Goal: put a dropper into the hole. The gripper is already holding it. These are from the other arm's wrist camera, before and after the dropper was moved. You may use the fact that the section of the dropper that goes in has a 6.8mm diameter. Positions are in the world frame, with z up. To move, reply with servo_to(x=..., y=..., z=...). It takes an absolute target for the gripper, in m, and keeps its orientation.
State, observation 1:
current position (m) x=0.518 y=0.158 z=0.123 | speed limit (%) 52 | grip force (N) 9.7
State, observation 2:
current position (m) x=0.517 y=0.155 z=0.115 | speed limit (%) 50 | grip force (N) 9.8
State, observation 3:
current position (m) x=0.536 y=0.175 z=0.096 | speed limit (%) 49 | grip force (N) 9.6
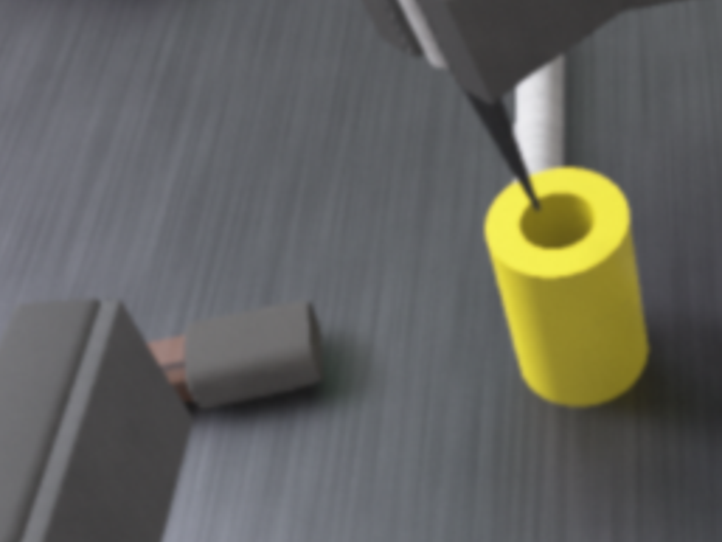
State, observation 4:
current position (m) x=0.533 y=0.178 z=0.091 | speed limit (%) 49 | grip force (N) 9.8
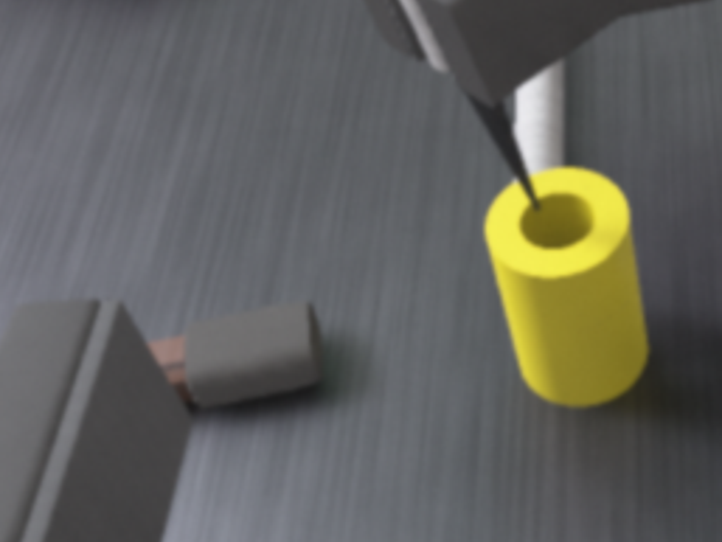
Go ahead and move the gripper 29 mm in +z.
servo_to(x=0.533, y=0.178, z=0.120)

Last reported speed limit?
49%
